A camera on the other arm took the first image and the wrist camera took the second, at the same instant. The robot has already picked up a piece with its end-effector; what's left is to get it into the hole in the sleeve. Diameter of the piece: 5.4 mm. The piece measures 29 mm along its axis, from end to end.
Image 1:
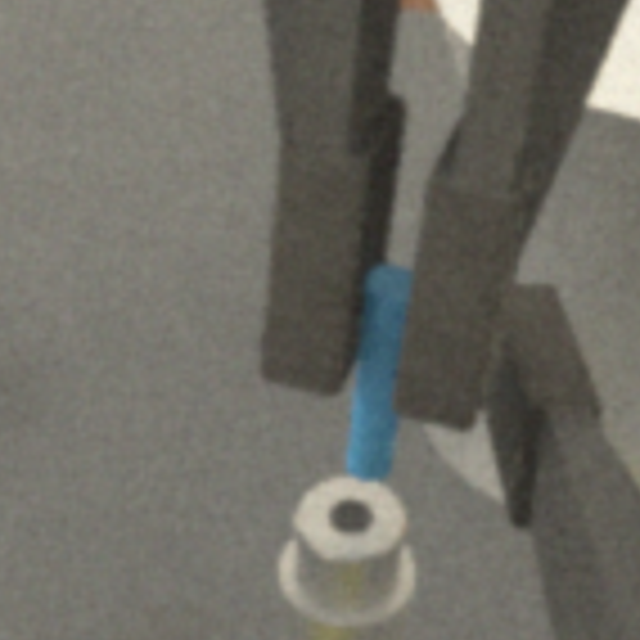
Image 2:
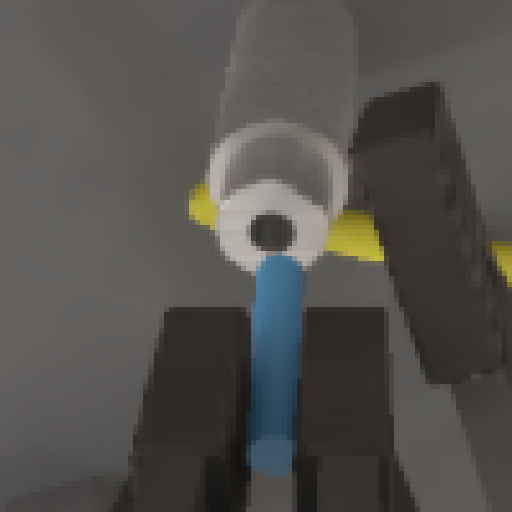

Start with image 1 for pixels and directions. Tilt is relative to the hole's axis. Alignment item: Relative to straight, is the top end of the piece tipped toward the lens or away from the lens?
The top end is tipped 3° toward the lens.
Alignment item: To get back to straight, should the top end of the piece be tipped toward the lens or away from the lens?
The top end should be tipped 3° away from the lens.
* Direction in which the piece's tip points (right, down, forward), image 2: [-0.02, -0.65, 0.76]
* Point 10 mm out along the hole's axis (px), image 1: [354, 462]
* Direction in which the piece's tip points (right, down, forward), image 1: [-0.04, 0.71, 0.71]
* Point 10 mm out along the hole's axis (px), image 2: [265, 281]
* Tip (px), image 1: [369, 465]
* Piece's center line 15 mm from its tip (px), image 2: [277, 359]
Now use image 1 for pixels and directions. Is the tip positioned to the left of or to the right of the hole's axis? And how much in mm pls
Right, 2 mm
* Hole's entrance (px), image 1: [351, 516]
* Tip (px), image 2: [279, 273]
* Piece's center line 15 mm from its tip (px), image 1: [380, 379]
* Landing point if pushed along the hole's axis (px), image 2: [285, 227]
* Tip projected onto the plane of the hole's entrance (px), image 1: [365, 515]
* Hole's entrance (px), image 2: [272, 232]
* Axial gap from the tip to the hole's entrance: 9 mm
